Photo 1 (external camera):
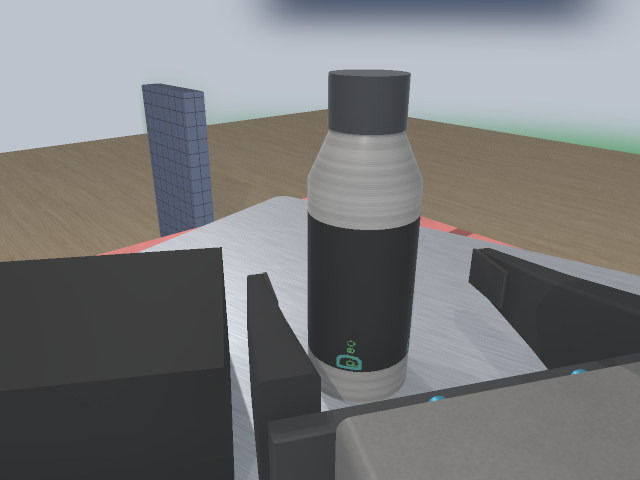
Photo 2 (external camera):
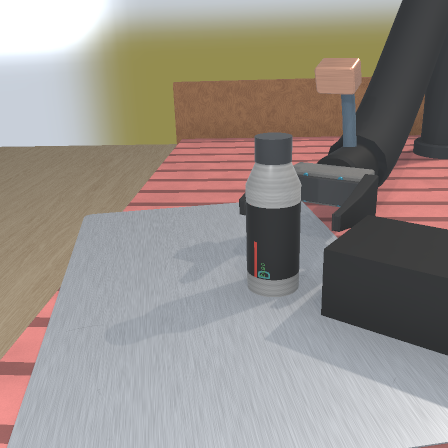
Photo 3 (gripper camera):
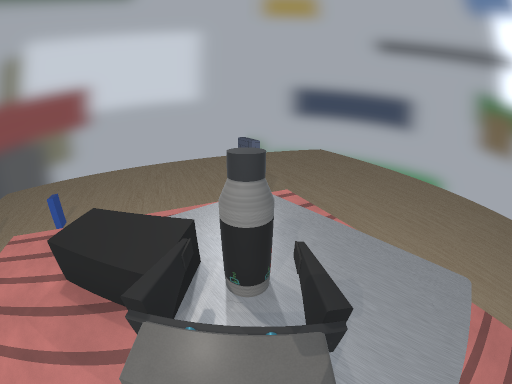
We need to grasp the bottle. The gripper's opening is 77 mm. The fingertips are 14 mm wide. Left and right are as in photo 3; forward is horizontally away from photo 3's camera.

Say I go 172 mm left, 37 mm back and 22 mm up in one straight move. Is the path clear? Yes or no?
No
